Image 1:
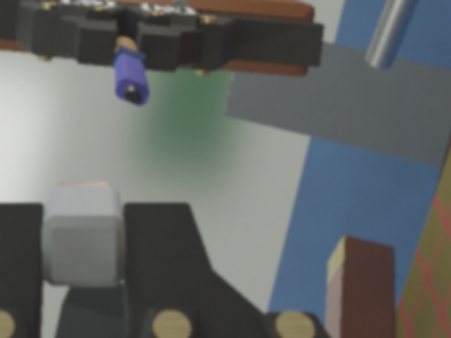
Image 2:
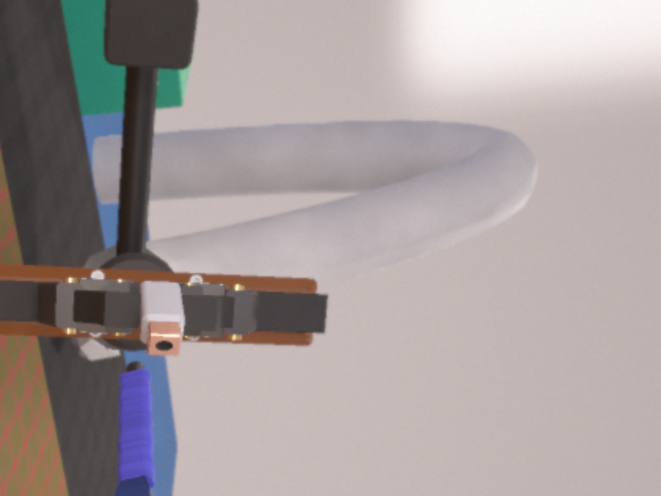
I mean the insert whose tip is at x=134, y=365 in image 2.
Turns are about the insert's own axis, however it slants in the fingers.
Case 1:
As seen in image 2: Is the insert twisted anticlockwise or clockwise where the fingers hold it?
Anticlockwise
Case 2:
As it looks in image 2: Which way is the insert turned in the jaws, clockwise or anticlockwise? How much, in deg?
17° anticlockwise
